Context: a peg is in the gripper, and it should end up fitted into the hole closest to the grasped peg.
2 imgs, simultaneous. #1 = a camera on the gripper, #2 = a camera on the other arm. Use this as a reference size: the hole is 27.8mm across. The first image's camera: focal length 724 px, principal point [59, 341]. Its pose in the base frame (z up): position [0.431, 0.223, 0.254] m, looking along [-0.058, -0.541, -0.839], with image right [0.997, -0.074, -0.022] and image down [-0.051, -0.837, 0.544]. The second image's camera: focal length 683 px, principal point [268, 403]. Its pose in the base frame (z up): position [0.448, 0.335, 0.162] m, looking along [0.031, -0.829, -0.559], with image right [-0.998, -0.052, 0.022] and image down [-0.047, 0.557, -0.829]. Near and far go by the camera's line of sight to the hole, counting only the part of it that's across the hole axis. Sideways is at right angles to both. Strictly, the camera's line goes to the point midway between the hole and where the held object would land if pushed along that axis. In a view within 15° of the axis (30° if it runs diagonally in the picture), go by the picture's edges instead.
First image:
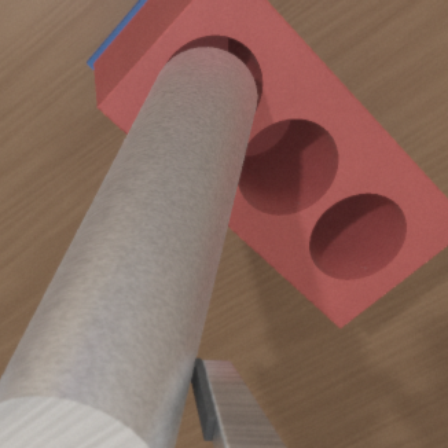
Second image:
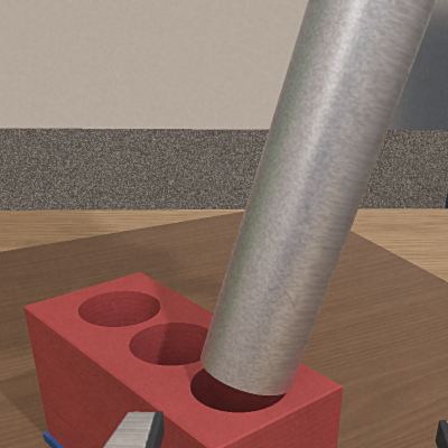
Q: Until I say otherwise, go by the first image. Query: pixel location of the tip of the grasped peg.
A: [203, 100]

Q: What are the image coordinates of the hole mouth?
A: [209, 91]

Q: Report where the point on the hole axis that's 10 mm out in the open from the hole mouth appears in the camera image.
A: [215, 101]

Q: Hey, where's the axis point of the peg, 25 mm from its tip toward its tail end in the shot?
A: [187, 142]

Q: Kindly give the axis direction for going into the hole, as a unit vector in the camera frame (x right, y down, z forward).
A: [0.02, -0.54, 0.84]

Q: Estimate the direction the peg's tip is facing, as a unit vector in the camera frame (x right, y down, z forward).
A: [0.29, -0.64, 0.71]

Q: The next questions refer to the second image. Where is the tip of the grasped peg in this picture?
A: [246, 370]

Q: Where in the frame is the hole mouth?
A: [239, 384]

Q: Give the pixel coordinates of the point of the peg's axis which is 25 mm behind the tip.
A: [274, 288]

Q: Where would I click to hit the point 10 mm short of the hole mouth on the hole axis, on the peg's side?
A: [239, 354]

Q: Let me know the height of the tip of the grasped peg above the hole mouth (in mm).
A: 4.3

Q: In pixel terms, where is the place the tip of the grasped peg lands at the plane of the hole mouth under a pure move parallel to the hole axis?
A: [246, 383]

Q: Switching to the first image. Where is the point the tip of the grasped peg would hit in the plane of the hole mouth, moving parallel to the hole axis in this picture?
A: [201, 95]

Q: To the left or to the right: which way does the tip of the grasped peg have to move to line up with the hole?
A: right

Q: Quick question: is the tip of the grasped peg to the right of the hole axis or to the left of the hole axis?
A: left

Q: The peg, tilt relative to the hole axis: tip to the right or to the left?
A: right

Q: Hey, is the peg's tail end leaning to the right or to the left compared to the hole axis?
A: left
